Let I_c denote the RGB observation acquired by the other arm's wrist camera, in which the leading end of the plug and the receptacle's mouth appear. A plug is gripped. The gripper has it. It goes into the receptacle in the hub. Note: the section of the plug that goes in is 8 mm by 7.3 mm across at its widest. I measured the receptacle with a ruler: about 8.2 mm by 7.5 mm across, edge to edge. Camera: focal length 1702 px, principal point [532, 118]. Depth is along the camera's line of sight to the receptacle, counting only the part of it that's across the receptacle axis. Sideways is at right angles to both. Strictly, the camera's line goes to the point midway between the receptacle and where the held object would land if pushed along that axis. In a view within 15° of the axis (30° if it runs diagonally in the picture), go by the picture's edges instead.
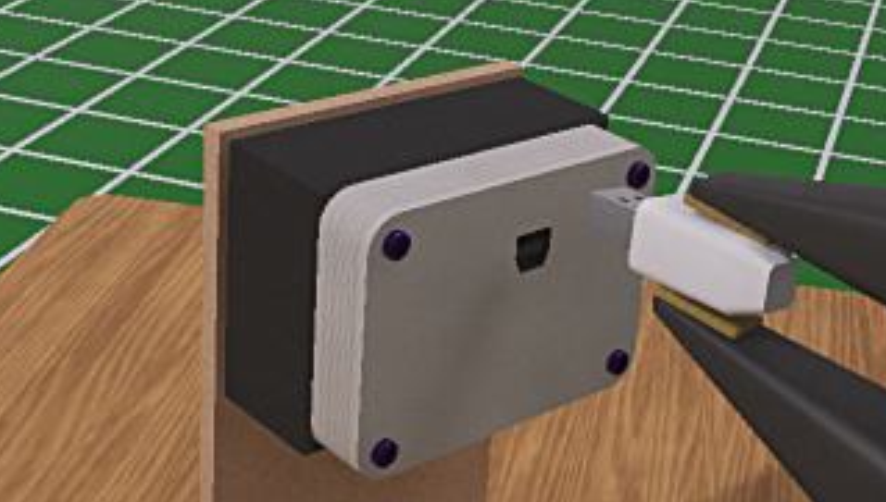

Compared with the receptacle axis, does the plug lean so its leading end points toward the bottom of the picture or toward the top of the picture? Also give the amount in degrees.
Down, 2 deg

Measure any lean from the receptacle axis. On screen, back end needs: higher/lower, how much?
Lower, 2°

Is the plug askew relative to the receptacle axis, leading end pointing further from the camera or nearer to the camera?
Further

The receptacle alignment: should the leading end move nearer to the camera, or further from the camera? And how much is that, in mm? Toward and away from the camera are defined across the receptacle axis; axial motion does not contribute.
Further, 6.7 mm

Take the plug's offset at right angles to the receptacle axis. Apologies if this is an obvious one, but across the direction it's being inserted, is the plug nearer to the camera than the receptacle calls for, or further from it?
nearer

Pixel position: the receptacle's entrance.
[533, 250]

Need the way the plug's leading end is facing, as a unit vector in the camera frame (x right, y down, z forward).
[-0.67, -0.27, 0.69]

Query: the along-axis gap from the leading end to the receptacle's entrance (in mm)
15.4 mm

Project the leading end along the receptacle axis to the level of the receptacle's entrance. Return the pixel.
[541, 179]
